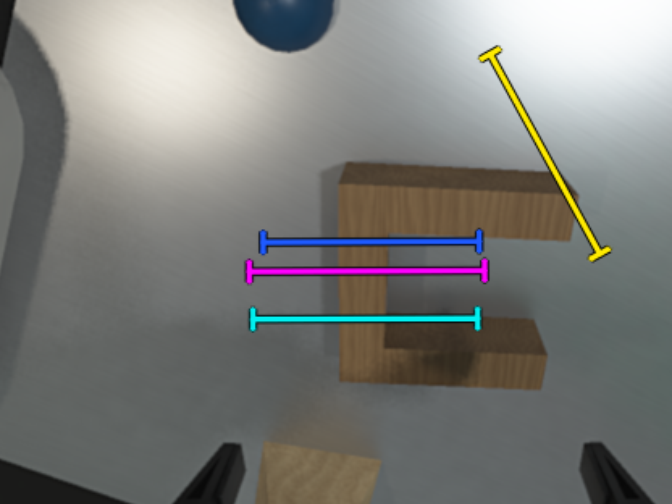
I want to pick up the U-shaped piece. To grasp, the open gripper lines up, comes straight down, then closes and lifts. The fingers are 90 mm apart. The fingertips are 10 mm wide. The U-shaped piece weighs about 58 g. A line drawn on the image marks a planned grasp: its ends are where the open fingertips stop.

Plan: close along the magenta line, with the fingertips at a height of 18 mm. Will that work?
Yes.
